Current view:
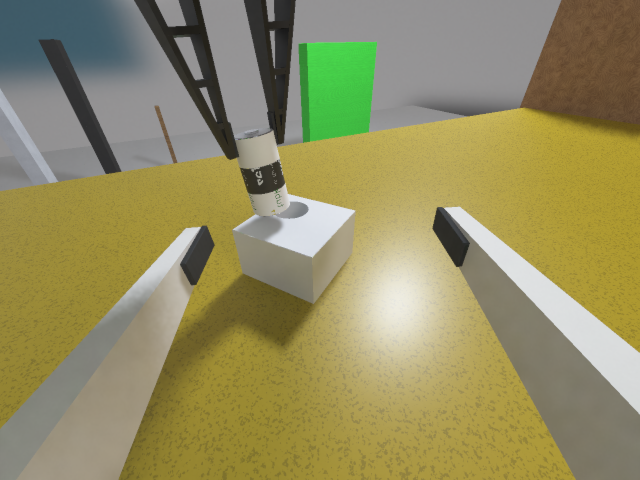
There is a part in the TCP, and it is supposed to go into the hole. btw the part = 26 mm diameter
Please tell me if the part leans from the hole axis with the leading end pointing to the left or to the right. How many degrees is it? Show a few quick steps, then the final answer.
Leading end at x=271, y=207
50 mm back along its center line: x=251, y=133
If it were straight, that would be at x=262, y=132
The difference has a component of 10.7 px to the left
At about 1.69 px/mm, that's 10.7 / 1.69 = 6.3 mm
Its top leans asin(6.3 / 50) = 7° that way, so its leading end points to the right
=> 7° right
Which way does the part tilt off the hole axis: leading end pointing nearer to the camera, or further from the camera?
Nearer
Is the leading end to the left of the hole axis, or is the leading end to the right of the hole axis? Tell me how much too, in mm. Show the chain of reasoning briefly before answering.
Leading end at x=271, y=207, hole at x=290, y=209
Gap along the axis ≈ 9.4 mm
Pushed straight in, it lands at x=273, y=219
Its miss has a component of 18.2 px to the left
Scale that way ≈ 1.35 px/mm
Offset = 18.2 / 1.35 = 13.5 mm
=> 13.5 mm left
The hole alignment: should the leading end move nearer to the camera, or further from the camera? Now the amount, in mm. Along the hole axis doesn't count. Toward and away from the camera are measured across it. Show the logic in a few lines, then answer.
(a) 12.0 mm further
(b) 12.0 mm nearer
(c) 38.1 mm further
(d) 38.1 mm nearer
Leading end at x=271, y=207, hole at x=290, y=209
Gap along the axis ≈ 9.4 mm
Pushed straight in, it lands at x=273, y=219
Its miss has a component of 7.9 px nearer to the camera
Scale that way ≈ 0.66 px/mm
Offset = 7.9 / 0.66 = 12.0 mm
=> a
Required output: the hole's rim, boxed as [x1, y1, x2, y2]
[272, 201, 308, 218]
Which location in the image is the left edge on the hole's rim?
x=272, y=211
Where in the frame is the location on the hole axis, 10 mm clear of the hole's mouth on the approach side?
x=289, y=197
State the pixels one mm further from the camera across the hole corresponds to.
0.6
